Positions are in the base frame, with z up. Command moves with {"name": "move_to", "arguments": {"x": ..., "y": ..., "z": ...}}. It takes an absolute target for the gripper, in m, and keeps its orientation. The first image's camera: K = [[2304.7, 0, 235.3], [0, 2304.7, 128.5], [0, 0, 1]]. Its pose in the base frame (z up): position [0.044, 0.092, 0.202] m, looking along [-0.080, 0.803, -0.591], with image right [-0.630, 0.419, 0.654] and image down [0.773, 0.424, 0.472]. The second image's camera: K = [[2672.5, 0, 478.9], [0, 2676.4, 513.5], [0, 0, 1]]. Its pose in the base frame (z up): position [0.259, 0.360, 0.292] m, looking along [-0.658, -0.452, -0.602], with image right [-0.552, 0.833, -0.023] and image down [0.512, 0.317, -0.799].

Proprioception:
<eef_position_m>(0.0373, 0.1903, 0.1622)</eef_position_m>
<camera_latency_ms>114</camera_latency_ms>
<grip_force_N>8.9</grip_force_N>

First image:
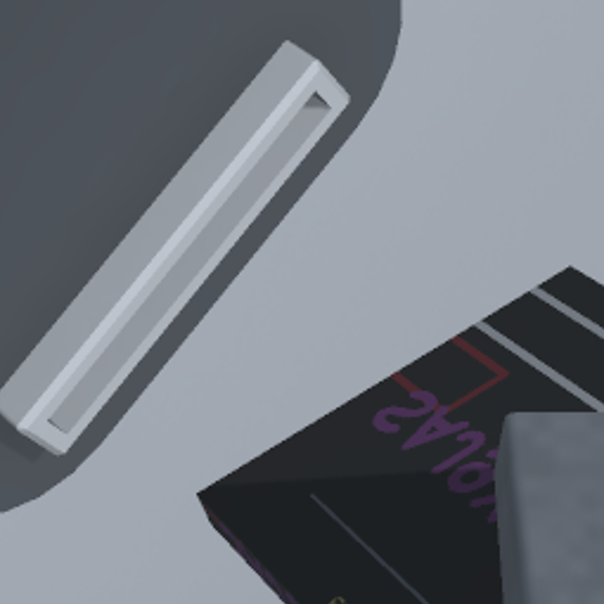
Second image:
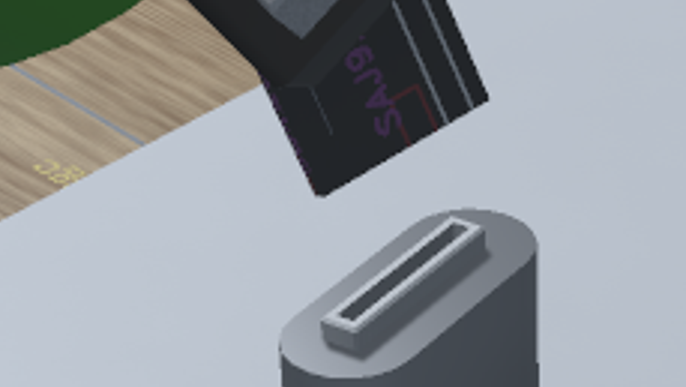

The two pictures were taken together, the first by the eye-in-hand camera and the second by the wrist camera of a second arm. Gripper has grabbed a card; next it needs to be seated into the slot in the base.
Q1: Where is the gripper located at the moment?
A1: (0.0373, 0.1903, 0.1622)

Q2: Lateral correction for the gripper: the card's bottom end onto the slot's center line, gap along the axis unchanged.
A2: {"name": "move_to", "arguments": {"x": 0.0385, "y": 0.1905, "z": 0.1622}}

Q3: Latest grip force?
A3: 8.9 N
